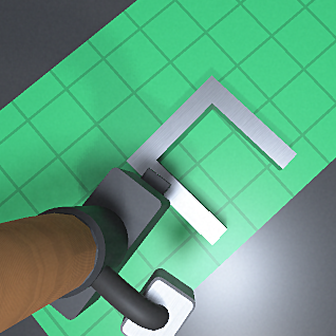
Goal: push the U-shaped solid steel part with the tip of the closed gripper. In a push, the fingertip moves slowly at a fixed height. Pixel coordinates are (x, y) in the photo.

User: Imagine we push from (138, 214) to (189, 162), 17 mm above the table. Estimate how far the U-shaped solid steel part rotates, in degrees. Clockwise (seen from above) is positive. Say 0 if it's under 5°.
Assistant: 0
